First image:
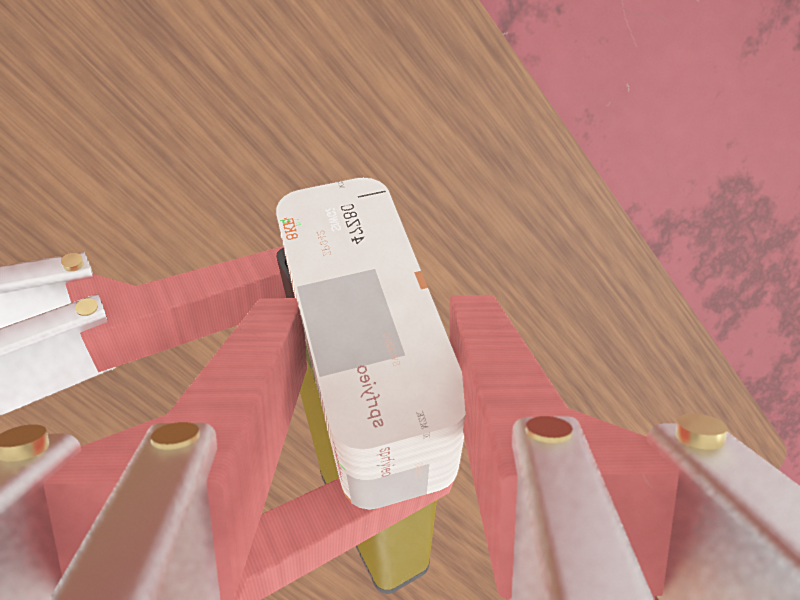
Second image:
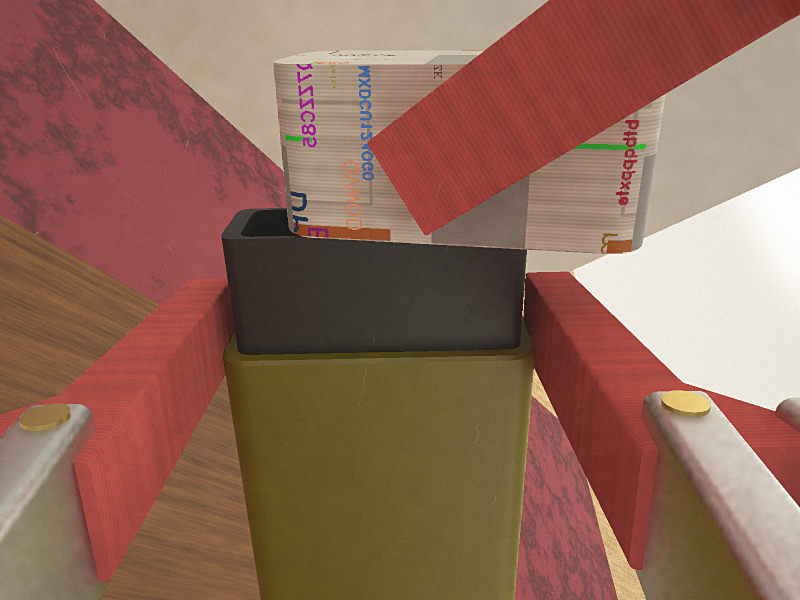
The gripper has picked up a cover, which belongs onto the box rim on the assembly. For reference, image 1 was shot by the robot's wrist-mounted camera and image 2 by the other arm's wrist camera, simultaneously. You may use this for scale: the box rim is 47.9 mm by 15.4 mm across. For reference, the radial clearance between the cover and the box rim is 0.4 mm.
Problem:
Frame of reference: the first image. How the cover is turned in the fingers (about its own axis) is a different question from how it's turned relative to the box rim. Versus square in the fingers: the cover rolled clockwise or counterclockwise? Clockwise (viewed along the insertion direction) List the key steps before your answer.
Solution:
Across its leading end, its midline runs from (316, 383) to (420, 357)
Square in the fingers, that would run from (315, 371) to (423, 369)
So it's rolled about 15° counterclockwise
Answer: Counterclockwise
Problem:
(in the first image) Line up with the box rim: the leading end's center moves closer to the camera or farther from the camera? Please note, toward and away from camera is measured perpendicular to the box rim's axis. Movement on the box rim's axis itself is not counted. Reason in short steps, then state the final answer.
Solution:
The first image: leading end at (369, 370), box rim at (350, 314)
The second image: leading end at (461, 223), box rim at (375, 220)
Let g be the gap along the axis, d the offset away from the first image's camera, and s the offset to the right in the first image
s ≈ 2.6 mm
In the first image it looks -11.2 mm out along the axis: 0.58 g + 0.81 d - 0.01 s = -11.2
In the second image it looks -0.9 mm out along the axis: 0.95 g + 0.13 d + 0.29 s = -0.9
Solving: g = 0.2 mm, d = -13.9 mm
Answer: Farther
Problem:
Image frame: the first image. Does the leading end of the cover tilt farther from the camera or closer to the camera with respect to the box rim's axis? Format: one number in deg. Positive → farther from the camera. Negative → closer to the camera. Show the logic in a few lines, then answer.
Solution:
Leading end at (369, 370)
20 mm back along its center line: (364, 310)
If it were straight, that would be at (364, 310)
The difference has a component of 0.0 px farther from the camera
At about 4.75 px/mm, that's 0.0 / 4.75 = 0.0 mm
Its rear end leans asin(0.0 / 20) = 0° that way
Answer: 0
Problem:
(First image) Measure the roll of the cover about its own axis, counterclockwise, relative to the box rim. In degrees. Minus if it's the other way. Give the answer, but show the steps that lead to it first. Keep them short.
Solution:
Across its leading end, its midline runs from (316, 383) to (420, 357)
Matched to the box rim, that would run from (319, 393) to (416, 348)
So it's rolled about 12° clockwise
Answer: -12
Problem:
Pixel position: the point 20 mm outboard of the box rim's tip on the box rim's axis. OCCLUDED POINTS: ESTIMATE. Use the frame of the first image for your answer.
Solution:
(343, 251)
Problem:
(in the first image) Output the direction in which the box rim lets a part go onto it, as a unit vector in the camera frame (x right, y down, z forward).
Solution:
[0.00, 0.60, 0.80]
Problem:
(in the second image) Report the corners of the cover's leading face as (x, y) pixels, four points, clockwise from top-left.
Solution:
(279, 236), (321, 197), (629, 210), (647, 257)
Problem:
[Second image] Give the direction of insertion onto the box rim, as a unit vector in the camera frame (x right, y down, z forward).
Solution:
[0.02, 0.90, 0.43]
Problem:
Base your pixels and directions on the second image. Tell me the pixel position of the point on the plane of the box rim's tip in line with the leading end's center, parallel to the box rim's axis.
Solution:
(461, 223)
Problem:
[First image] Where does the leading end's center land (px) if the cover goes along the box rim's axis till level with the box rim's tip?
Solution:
(369, 370)
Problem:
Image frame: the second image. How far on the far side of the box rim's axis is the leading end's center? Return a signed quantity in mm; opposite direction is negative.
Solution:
-2.3
